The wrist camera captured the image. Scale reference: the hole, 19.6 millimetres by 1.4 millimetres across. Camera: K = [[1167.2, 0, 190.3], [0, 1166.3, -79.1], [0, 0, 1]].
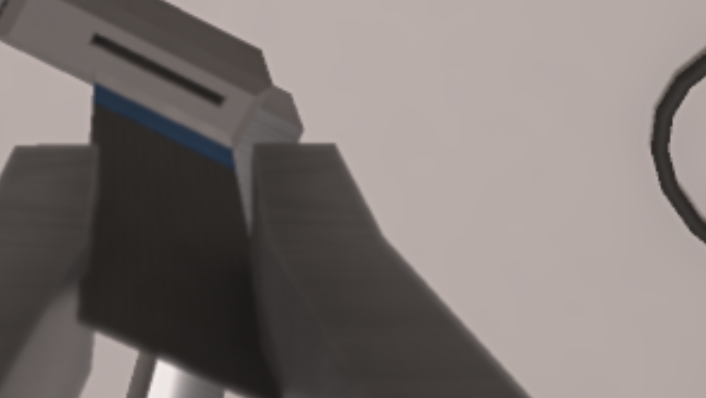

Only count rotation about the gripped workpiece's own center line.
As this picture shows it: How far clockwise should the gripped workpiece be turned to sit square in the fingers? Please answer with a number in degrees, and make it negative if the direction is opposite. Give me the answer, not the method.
-29
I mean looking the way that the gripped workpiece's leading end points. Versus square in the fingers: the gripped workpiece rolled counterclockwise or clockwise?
Clockwise
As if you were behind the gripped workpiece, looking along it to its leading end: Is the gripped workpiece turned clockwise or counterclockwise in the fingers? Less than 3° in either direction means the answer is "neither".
Clockwise
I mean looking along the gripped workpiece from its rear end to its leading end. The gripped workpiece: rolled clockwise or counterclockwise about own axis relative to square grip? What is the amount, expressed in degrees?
29° clockwise
